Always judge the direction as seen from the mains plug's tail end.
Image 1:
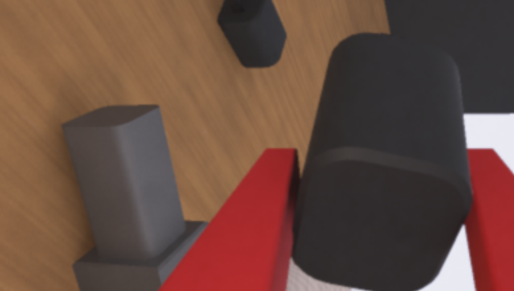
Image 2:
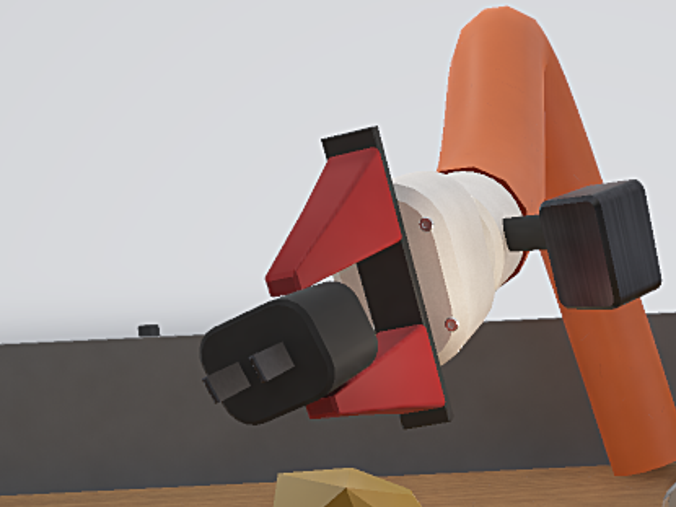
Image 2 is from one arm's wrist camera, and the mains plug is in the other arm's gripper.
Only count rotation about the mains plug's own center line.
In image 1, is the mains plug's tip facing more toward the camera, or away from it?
away

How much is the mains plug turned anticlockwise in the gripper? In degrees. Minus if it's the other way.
-12
